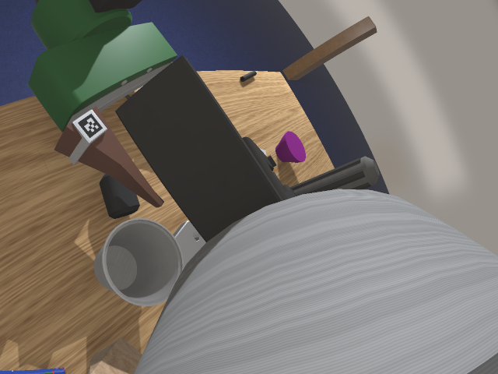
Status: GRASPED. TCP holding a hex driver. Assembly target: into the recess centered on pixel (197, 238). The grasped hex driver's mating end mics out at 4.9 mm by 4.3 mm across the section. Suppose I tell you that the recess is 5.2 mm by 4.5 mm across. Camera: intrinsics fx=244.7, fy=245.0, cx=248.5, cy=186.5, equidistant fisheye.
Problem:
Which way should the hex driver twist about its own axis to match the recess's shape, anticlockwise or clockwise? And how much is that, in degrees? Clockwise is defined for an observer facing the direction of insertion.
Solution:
Can't tell exactly from this view: probably between 23° clockwise and 27° anticlockwise. I'd look again from closer, or from another side.

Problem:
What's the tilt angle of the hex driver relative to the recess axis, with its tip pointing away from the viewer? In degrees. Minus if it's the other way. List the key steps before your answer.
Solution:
If it were straight, the hex driver would be seen about 35° from end-on
It's seen about 35° from end-on
Its tail end leans 35 - 35 = 0°
Final answer: 0

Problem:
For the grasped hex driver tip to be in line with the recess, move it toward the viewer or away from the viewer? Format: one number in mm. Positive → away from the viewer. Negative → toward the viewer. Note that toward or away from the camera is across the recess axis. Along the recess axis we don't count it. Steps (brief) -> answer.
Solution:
Tip at x=194, y=235, recess at x=197, y=238
Gap along the axis ≈ 14.3 mm
Pushed straight in, it lands at x=185, y=238
Its miss has a component of 10.9 px toward the viewer
Scale that way ≈ 0.96 px/mm
Offset = 10.9 / 0.96 = 11.4 mm
Final answer: 11.4
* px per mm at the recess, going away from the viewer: 0.9
